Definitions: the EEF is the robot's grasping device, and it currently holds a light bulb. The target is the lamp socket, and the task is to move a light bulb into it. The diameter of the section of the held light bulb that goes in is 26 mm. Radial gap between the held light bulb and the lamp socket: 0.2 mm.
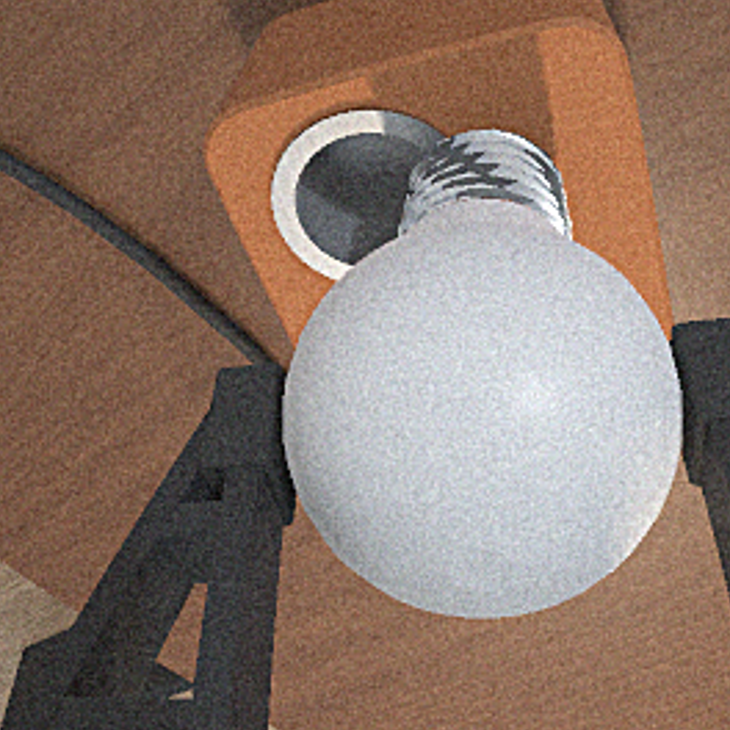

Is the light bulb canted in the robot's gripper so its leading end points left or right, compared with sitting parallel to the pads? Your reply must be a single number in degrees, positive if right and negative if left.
3

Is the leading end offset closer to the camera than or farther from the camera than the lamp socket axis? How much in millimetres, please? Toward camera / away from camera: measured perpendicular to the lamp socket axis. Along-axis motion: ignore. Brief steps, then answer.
Leading end at (485, 198), lamp socket at (373, 204)
Gap along the axis ≈ 2.4 mm
Pushed straight in, it lands at (485, 191)
Its miss has a component of 18.0 px closer to the camera
Scale that way ≈ 5.24 px/mm
Offset = 18.0 / 5.24 = 3.4 mm
=> Closer, 3.4 mm

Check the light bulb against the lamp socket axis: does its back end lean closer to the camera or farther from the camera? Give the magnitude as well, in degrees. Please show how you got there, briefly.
Leading end at (485, 198)
50 mm back along its center line: (483, 395)
If it were straight, that would be at (498, 418)
The difference has a component of 21.3 px closer to the camera
At about 6.28 px/mm, that's 21.3 / 6.28 = 3.4 mm
Its back end leans asin(3.4 / 50) = 4° that way, so its leading end points farther from the camera
=> Closer, 4 deg

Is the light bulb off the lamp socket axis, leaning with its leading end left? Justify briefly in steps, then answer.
Leading end at (485, 198)
50 mm back along its center line: (483, 395)
If it were straight, that would be at (498, 418)
The difference has a component of 17.5 px left
At about 8.66 px/mm, that's 17.5 / 8.66 = 2.0 mm
Its back end leans asin(2.0 / 50) = 2° that way, so its leading end points right
=> No
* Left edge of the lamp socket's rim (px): (294, 201)
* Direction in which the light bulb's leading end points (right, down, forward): [-0.01, -0.57, 0.82]
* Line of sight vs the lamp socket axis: 31 deg
